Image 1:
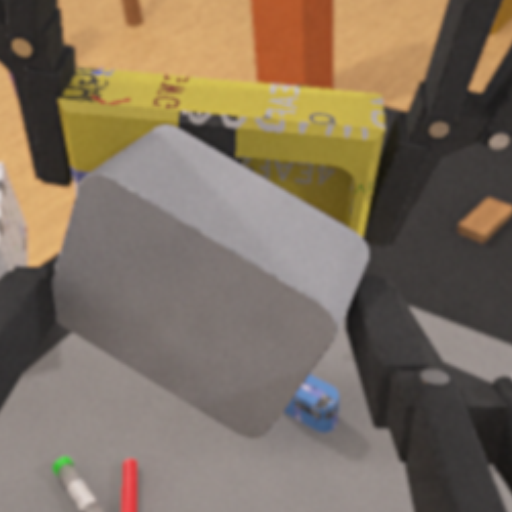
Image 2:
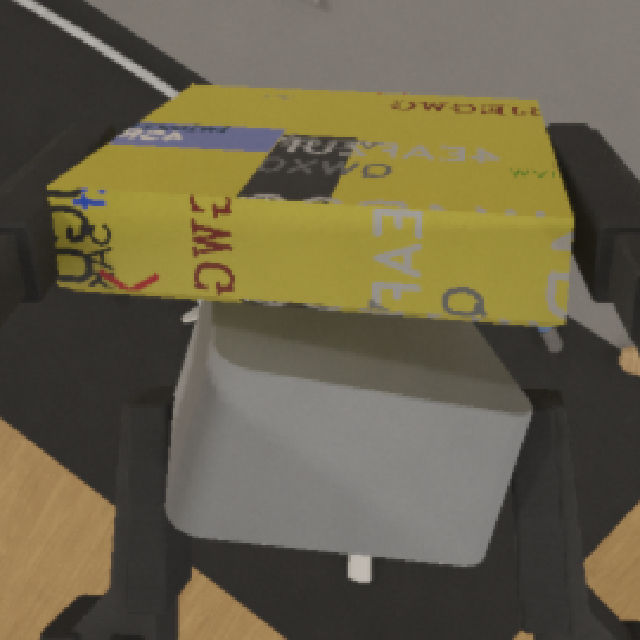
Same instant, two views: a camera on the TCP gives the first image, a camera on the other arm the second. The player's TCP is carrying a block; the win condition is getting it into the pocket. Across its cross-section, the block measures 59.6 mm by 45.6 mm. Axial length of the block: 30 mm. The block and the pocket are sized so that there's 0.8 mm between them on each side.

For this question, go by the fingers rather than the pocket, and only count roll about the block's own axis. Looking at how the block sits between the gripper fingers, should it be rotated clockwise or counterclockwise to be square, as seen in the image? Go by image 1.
Counterclockwise
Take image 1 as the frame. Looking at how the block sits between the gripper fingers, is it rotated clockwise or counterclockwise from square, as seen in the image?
Clockwise
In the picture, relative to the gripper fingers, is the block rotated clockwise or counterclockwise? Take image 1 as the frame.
It's rotated clockwise.
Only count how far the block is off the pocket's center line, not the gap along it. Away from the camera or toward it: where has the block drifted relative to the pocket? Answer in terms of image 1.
Toward it
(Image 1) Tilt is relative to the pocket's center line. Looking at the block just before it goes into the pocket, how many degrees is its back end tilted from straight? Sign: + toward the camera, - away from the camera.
+9°
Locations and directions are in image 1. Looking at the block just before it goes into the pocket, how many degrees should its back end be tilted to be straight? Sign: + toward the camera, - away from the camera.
-9°
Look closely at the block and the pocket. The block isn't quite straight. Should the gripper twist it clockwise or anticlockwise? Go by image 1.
anticlockwise
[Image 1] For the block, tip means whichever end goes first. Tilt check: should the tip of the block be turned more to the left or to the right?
left
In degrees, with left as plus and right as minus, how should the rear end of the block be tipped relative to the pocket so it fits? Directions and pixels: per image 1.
-16°
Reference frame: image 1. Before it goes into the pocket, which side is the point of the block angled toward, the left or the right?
It's angled toward the right.
